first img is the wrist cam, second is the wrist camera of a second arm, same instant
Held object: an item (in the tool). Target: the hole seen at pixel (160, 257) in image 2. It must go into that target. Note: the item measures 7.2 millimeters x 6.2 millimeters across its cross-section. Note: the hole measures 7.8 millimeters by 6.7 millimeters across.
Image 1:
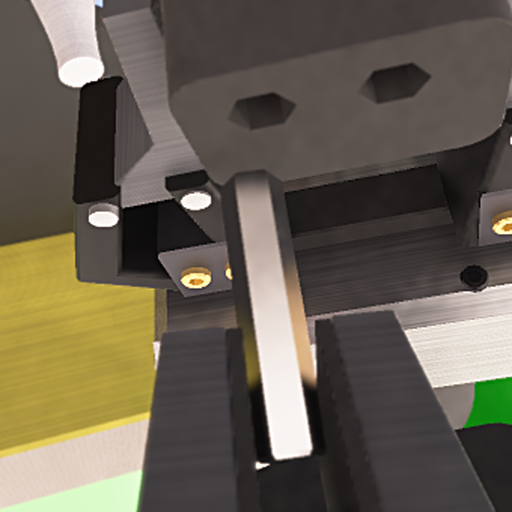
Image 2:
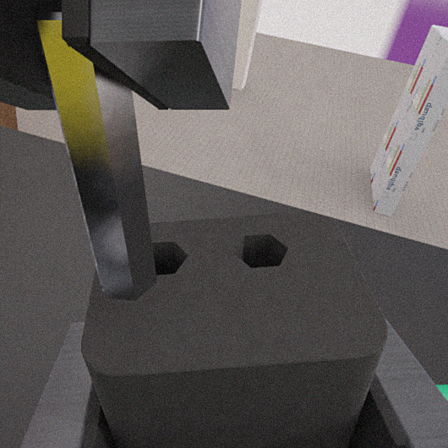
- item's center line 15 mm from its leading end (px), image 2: [107, 175]
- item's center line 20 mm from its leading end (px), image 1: [276, 354]
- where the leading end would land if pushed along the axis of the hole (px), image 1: [246, 151]
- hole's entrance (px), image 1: [261, 112]
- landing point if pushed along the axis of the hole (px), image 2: [132, 303]
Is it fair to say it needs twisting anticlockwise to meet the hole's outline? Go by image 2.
Yes
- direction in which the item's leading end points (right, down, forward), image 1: [-0.12, -0.88, 0.46]
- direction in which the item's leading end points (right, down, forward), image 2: [0.04, 0.79, 0.61]
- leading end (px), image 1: [250, 181]
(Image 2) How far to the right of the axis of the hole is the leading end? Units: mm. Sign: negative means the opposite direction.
-4.7
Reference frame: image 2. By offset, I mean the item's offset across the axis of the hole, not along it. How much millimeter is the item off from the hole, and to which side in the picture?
4.7 mm to the left
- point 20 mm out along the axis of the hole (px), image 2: [141, 127]
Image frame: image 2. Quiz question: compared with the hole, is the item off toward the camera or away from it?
Toward it
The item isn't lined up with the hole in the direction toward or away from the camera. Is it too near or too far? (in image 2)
Too near
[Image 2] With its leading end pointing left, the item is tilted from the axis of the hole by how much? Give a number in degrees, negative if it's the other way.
1.1
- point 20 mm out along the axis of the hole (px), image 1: [287, 290]
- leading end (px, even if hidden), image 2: [128, 282]
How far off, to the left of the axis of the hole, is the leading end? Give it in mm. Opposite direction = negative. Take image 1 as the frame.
2.3
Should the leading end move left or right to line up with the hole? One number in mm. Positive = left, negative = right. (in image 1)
-2.3
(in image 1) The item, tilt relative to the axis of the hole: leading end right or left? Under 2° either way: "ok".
ok
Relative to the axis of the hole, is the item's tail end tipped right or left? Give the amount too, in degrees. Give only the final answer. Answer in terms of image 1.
right, 1.1°
